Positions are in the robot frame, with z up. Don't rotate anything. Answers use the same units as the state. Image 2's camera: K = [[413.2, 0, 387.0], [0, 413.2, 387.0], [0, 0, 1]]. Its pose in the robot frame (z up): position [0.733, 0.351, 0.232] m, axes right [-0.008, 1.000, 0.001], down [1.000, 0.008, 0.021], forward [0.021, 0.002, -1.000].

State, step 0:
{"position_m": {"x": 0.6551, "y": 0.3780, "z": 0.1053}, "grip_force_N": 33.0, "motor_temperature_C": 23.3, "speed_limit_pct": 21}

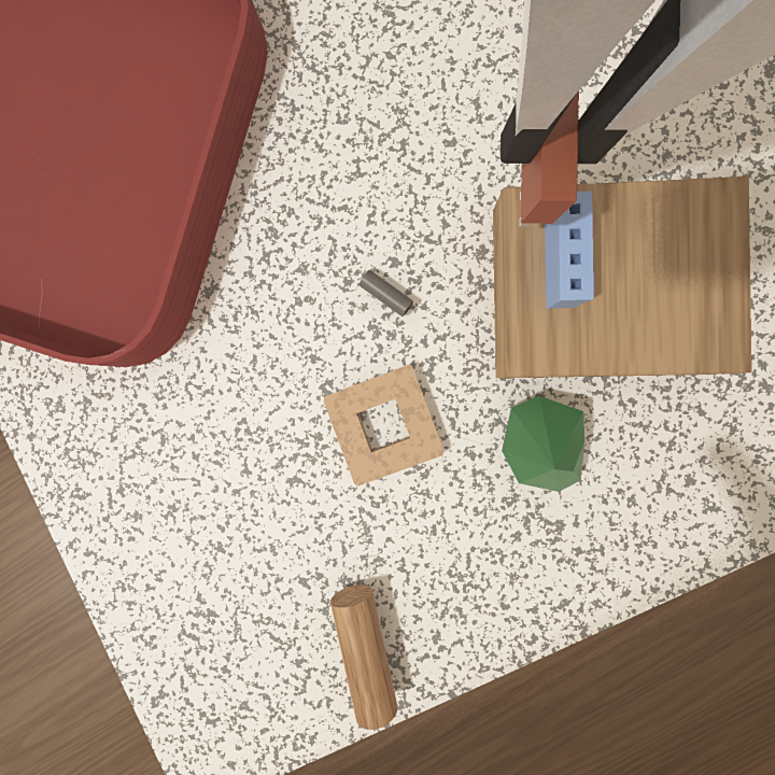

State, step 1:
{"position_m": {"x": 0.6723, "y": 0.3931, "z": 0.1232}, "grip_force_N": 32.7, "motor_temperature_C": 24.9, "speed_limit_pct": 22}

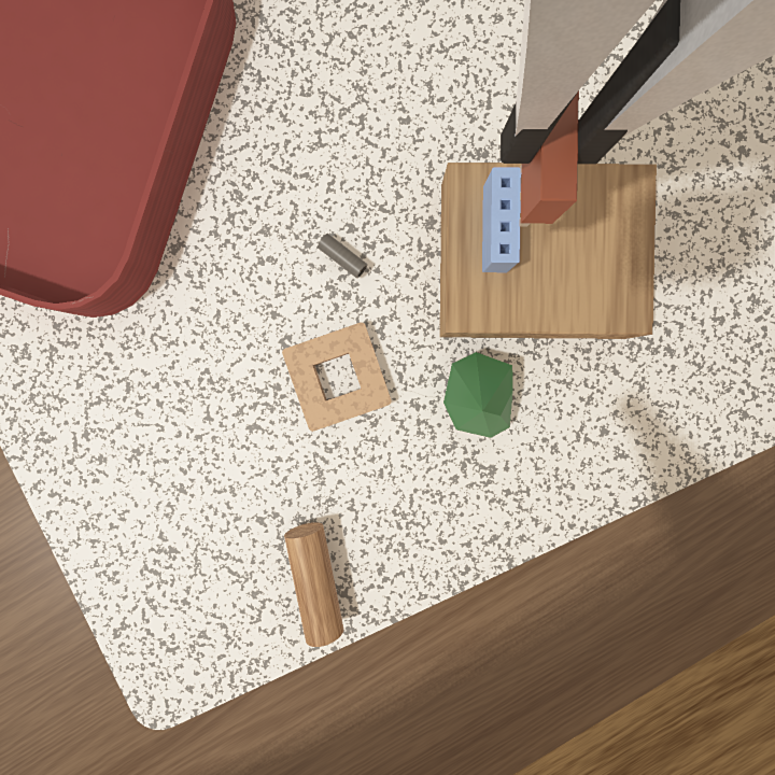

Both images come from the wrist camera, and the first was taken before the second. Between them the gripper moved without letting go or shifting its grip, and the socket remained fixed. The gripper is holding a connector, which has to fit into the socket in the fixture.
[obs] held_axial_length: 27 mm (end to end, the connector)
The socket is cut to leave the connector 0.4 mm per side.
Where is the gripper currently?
{"x": 0.6723, "y": 0.3931, "z": 0.1232}
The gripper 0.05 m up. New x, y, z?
{"x": 0.6723, "y": 0.3931, "z": 0.1732}
